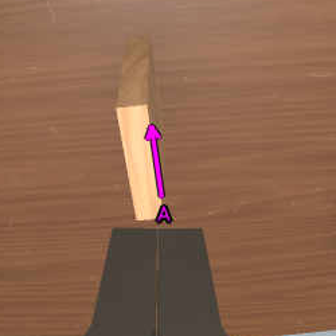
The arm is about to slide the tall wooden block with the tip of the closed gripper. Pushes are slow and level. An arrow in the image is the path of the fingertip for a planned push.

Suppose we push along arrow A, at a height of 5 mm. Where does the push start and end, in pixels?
From (161, 196) to (151, 126)

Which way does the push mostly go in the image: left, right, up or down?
up

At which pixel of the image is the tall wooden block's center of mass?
(143, 120)

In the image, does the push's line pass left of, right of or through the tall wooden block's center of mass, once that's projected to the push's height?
Through it

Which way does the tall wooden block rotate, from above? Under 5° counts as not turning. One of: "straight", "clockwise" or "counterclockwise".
straight
